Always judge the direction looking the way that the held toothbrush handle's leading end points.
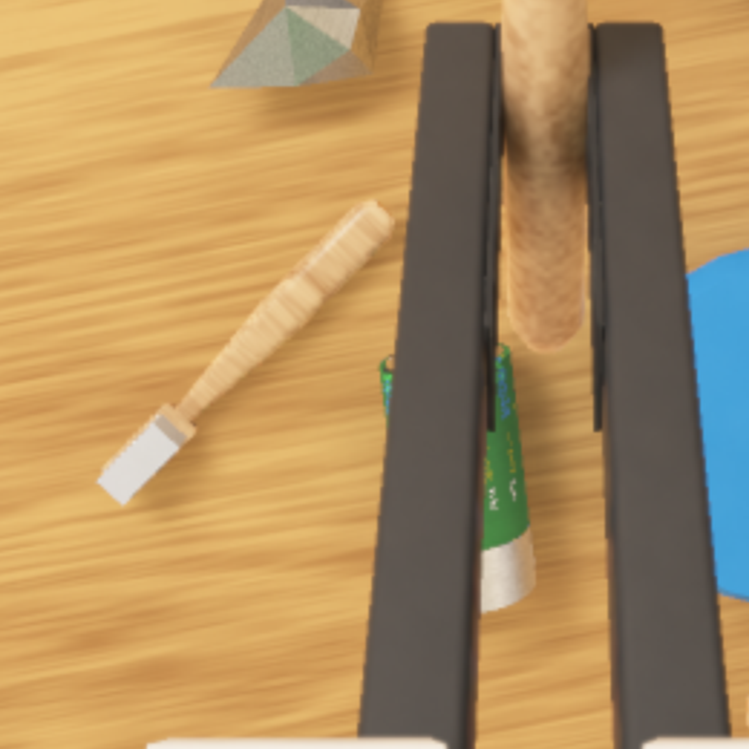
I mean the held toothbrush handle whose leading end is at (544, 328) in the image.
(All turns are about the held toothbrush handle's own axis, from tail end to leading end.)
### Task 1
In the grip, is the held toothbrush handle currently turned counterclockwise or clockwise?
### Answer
counterclockwise
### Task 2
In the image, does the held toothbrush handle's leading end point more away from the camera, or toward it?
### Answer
away
